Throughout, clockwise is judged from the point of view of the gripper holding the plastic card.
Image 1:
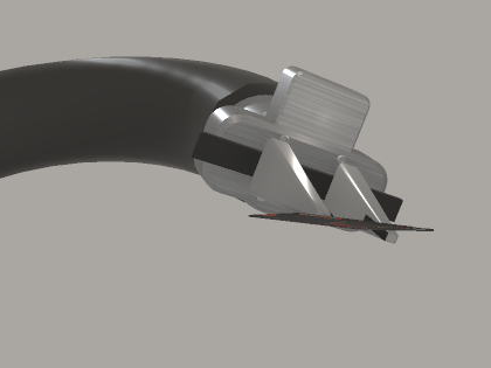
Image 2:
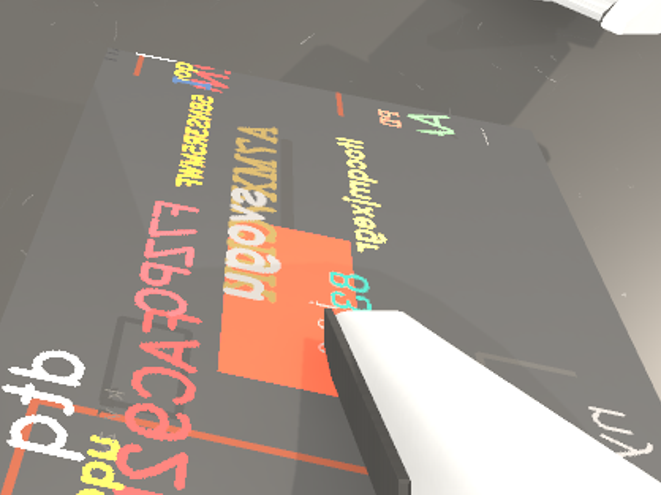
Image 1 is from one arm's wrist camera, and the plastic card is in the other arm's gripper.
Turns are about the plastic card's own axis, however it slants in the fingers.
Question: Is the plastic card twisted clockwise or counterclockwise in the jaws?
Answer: clockwise
